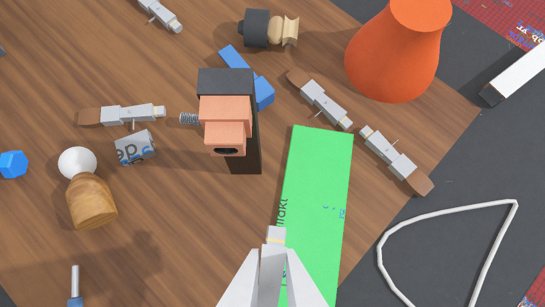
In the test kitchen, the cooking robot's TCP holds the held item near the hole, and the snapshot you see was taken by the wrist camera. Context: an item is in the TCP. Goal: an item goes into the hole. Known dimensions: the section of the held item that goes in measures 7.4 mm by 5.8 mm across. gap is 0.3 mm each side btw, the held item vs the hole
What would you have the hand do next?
Tilt the item's rear end 8° right, pivoting on its tip. Shift the item 19.4 mm left and 17.2 mm closer to the camera. Then slide it straight in.
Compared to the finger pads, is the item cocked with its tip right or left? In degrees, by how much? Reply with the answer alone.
right, 8°
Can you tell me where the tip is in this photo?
(277, 226)
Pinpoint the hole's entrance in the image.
(225, 150)
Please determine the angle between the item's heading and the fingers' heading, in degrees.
71°
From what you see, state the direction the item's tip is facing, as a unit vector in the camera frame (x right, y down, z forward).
[0.13, -0.94, 0.32]
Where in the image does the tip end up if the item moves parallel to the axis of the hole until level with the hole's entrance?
(276, 165)
